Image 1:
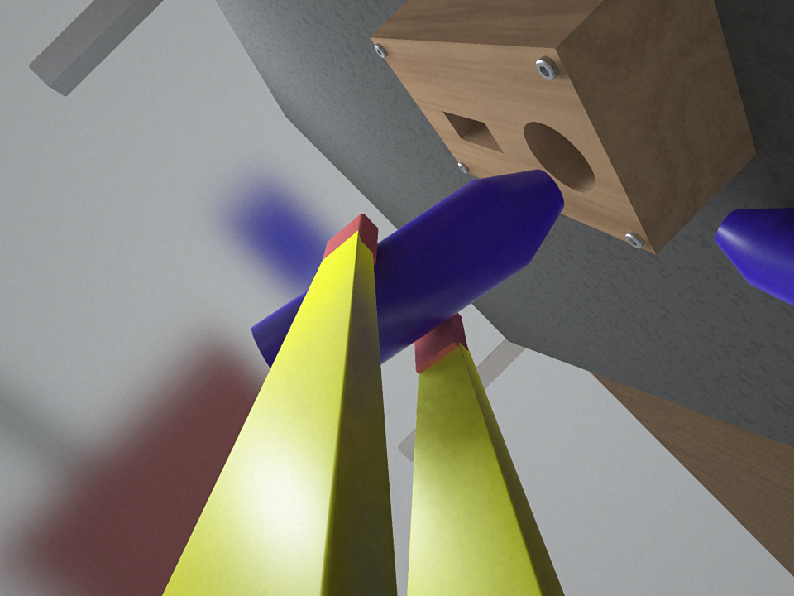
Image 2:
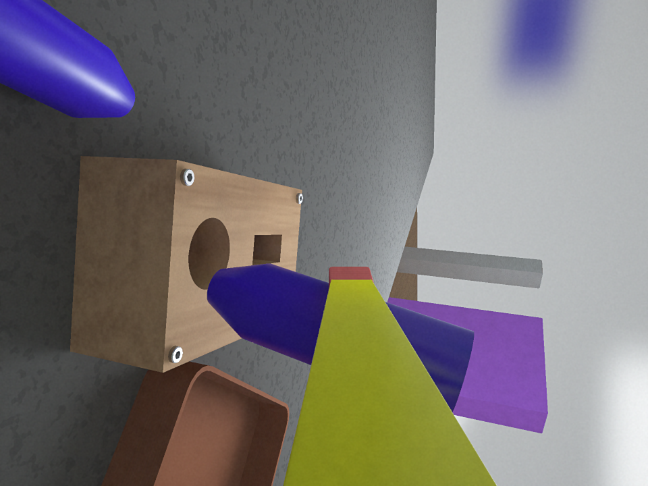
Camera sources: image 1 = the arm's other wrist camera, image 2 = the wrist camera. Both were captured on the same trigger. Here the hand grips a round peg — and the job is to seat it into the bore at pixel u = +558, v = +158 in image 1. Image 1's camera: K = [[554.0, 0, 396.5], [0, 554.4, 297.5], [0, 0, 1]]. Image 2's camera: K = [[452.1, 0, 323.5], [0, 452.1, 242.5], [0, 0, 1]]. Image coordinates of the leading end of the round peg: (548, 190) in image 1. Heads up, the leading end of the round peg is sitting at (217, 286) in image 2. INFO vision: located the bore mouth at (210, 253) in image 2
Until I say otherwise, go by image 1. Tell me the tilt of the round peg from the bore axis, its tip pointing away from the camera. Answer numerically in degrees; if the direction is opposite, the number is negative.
4
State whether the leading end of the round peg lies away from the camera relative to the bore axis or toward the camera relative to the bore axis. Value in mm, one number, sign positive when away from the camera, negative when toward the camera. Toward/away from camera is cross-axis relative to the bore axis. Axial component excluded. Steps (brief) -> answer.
Image 1: tip at (548, 190), bore at (558, 158)
Image 2: tip at (217, 286), bore at (210, 253)
Let g be the gap along the axis, d the offset away from image 1's camera, and s the offset downward in image 1
s ≈ 4.5 mm
In image 1 it looks 7.8 mm out along the axis: 0.93 g + 0.36 d = 7.8
In image 2 it looks 11.5 mm across the axis (down is positive): -0.69 d - 0.72 s = 11.5
Solving: g = 16.7 mm, d = -21.4 mm
=> -21.4
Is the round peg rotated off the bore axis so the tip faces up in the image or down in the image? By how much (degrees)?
11° down
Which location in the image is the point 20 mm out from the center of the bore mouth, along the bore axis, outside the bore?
(514, 202)
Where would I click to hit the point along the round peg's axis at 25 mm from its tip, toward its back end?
(475, 239)
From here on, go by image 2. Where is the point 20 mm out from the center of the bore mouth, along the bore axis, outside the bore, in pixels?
(253, 258)
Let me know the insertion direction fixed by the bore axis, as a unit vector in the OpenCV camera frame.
[-0.94, -0.09, 0.33]
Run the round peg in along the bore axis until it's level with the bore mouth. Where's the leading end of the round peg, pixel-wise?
(179, 280)
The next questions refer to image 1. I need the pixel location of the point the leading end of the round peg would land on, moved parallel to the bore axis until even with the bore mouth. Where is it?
(590, 148)
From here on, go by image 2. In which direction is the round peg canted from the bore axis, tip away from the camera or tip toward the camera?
toward
